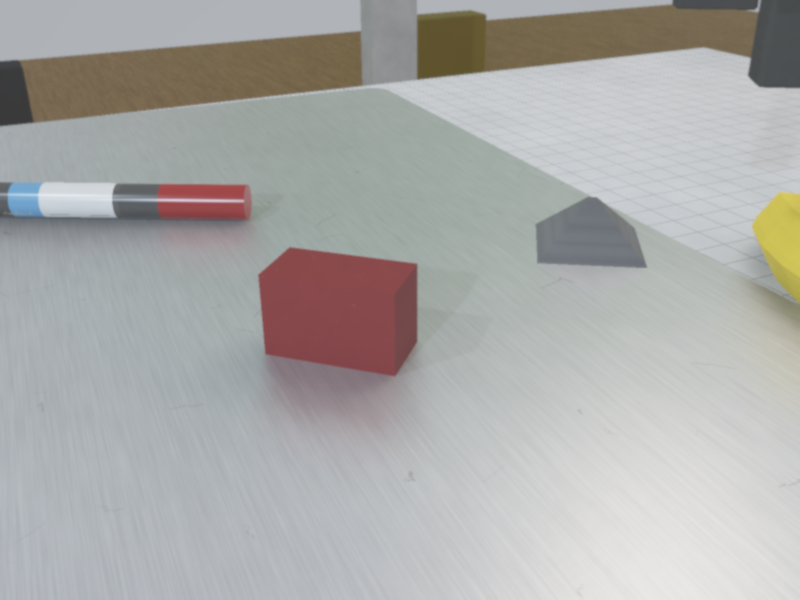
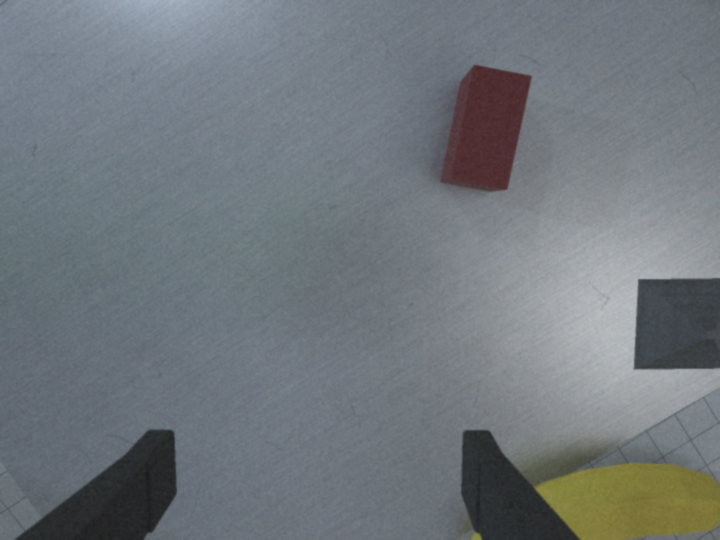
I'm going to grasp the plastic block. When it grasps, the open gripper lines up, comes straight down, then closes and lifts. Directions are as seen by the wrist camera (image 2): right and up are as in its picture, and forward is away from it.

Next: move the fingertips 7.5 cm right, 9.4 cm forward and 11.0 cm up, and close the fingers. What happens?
It's held firmly, and lifts cleanly.

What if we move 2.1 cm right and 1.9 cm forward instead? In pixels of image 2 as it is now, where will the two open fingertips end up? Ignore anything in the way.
[265, 440] and [517, 440]

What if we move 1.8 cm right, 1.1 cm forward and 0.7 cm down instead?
[250, 472] and [515, 472]
